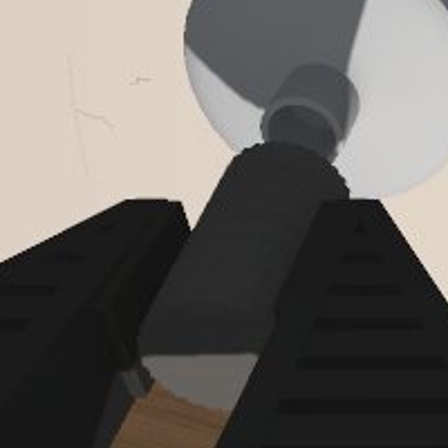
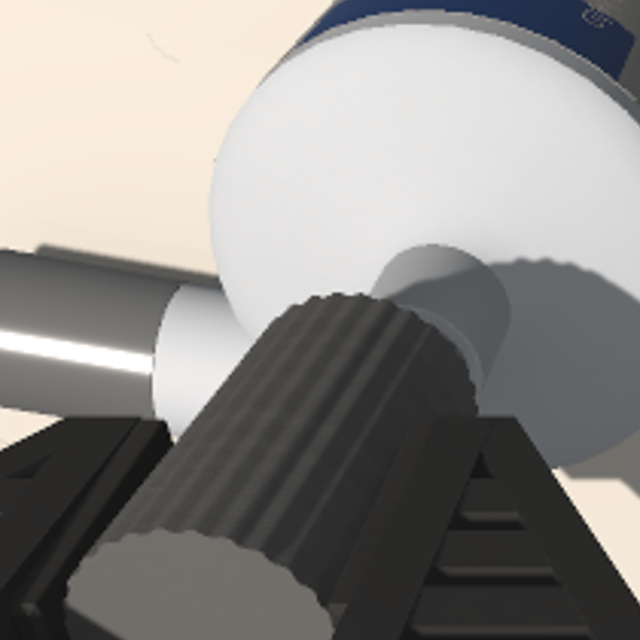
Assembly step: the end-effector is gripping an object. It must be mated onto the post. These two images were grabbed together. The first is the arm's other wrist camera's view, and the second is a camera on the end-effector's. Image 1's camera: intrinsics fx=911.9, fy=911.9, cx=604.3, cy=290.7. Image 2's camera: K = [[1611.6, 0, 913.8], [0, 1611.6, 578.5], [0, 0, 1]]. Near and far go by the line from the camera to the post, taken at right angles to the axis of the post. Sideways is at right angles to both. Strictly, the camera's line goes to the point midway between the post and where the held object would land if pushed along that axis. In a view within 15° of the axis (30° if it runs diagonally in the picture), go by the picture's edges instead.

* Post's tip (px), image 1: (301, 135)
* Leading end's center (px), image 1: (288, 195)
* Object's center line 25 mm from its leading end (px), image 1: (230, 330)
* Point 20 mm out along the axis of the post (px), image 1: (256, 220)
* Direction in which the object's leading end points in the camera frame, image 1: [-0.03, -0.64, 0.77]
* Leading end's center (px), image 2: (367, 393)
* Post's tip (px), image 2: (411, 369)
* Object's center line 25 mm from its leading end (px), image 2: (235, 602)
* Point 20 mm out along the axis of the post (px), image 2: (334, 520)
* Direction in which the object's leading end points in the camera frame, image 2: [0.03, -0.57, 0.82]
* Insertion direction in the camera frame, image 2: [0.00, -0.60, 0.80]
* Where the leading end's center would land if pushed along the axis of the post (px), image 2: (401, 330)
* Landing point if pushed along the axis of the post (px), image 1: (307, 158)
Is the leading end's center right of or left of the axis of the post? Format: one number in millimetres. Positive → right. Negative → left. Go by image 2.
-1.9
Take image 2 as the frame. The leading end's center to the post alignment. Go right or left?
Right
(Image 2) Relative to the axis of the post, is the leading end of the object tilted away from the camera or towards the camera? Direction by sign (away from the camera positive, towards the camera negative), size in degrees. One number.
1.1
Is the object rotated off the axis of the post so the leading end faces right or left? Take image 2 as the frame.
Right
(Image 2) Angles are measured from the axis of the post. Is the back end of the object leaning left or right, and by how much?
Left, 2.1°
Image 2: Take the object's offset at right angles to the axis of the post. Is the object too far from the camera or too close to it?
Too close to the camera, by 2.8 mm.
